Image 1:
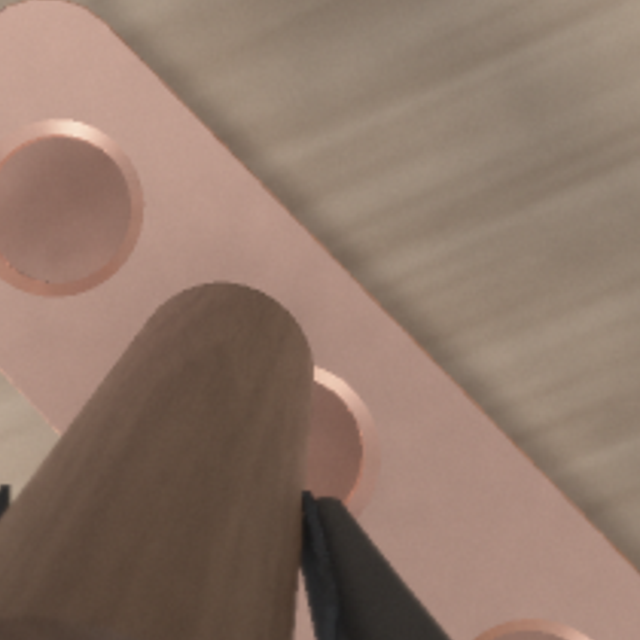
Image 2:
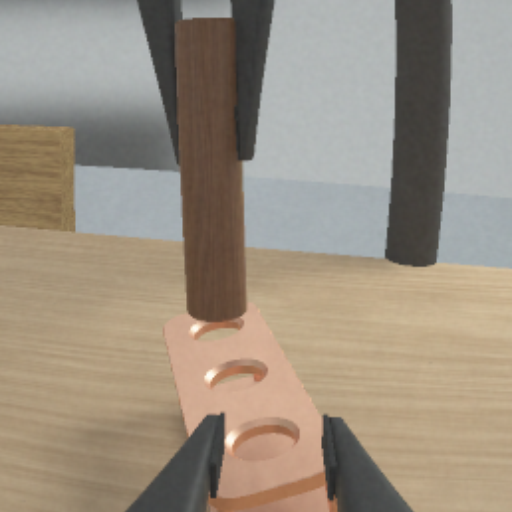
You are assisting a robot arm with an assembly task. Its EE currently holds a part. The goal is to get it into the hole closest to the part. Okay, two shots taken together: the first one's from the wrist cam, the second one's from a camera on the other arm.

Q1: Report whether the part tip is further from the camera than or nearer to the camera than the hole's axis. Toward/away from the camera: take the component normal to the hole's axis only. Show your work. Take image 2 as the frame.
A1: Tip at [217, 313], hole at [235, 375]
Gap along the axis ≈ 35.4 mm
Pushed straight in, it lands at [236, 396]
Its miss has a component of 20.7 px nearer to the camera
Scale that way ≈ 1.25 px/mm
Offset = 20.7 / 1.25 = 16.6 mm
=> nearer
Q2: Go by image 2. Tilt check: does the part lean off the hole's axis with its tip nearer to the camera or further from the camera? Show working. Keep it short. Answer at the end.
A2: If it were straight, the part would be seen about 67° from end-on
It's seen about 71° from end-on
Its back end leans 71 - 67 = 4° further from the camera, so its tip points nearer to the camera
=> nearer
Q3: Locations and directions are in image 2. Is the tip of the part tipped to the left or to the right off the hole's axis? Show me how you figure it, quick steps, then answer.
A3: Tip at [217, 313]
50 mm back along its center line: [211, 175]
If it were straight, that would be at [187, 180]
The difference has a component of 24.8 px to the right
At about 2.94 px/mm, that's 24.8 / 2.94 = 8.4 mm
Its back end leans asin(8.4 / 50) = 10° that way, so its tip points to the left
=> left
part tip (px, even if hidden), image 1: [223, 370]
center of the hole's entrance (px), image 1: [288, 454]
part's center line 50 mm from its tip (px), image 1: [174, 500]
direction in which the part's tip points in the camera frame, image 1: [0.14, -0.05, 0.99]
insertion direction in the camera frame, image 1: [0.05, 0.12, 0.99]
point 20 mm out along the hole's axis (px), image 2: [225, 331]
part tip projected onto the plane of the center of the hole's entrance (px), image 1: [222, 356]
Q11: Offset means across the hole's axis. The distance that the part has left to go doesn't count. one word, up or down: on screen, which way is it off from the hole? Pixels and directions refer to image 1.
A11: up
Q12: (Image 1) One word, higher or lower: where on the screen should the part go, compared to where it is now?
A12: lower
